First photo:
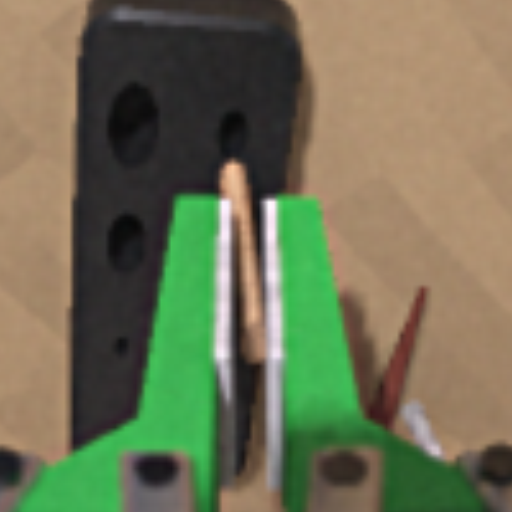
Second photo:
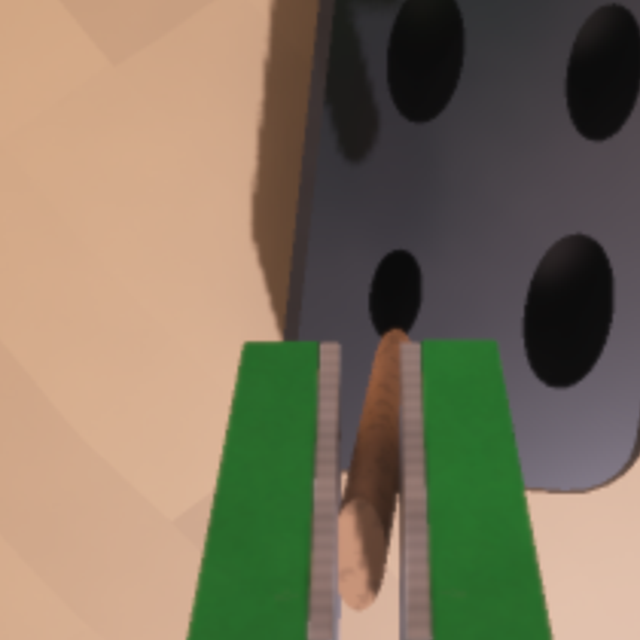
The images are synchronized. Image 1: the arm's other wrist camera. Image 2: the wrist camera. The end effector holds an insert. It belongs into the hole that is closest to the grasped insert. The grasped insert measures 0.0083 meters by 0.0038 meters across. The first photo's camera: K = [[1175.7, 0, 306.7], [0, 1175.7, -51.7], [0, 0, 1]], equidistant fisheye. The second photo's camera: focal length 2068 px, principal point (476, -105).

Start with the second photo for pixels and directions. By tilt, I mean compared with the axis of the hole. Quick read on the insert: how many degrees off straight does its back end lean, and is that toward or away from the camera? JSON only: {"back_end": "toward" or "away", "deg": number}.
{"back_end": "toward", "deg": 8}
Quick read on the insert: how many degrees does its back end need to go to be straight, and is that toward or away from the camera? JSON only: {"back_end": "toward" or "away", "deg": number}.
{"back_end": "away", "deg": 8}
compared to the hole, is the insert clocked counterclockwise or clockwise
counterclockwise
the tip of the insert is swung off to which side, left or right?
right
